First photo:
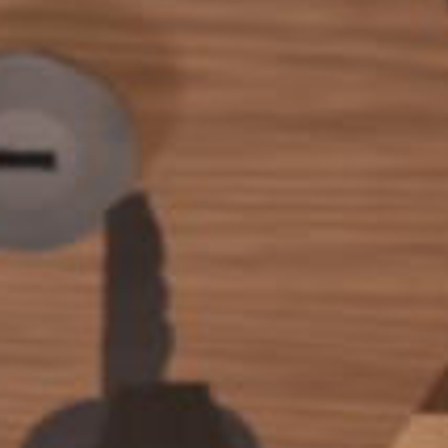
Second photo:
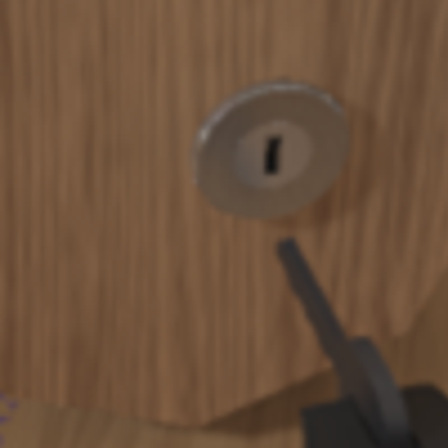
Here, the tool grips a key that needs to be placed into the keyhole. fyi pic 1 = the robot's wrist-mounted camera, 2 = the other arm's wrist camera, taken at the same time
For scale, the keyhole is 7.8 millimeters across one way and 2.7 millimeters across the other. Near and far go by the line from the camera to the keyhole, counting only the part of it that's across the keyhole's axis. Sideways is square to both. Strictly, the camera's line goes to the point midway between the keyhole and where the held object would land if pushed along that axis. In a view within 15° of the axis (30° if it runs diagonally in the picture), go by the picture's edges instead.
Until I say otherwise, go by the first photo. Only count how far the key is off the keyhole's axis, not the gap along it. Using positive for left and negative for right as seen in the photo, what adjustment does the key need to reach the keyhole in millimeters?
+13.6 mm
